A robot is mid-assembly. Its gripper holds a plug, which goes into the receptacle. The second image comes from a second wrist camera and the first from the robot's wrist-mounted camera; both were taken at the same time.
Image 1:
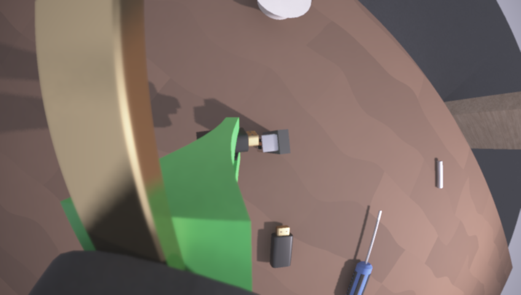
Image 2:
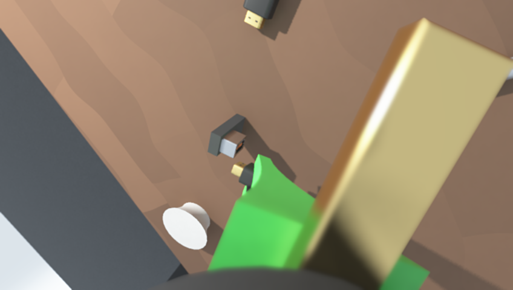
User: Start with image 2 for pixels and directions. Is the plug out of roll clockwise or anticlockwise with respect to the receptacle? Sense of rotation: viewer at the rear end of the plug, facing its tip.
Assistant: clockwise
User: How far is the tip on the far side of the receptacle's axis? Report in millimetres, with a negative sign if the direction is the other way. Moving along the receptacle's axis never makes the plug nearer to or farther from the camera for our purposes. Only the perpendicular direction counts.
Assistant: -10.6
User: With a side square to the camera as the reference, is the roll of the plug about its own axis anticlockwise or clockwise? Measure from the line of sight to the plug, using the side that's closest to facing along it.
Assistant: anticlockwise
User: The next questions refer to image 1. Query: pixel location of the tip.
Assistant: (256, 137)
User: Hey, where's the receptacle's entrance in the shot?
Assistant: (259, 143)
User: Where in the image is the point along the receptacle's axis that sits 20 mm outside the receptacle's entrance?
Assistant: (232, 146)
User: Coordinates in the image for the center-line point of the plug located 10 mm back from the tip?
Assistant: (241, 139)
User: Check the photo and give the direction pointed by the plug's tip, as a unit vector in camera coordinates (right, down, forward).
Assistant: [0.97, -0.11, 0.23]
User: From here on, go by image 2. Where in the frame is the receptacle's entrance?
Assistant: (240, 146)
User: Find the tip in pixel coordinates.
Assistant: (235, 166)
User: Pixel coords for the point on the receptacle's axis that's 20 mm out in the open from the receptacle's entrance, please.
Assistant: (264, 158)
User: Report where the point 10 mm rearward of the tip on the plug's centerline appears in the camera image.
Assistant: (248, 173)
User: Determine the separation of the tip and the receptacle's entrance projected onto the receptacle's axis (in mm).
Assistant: 6.1 mm
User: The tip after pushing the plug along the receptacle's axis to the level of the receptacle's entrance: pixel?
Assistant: (227, 163)
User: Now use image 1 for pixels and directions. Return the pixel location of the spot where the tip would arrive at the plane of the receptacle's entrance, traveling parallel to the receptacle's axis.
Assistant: (265, 137)
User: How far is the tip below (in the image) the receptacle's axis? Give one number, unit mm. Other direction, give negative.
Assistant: -4.3
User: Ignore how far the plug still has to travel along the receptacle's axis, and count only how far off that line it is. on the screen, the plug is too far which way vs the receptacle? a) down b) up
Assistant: b
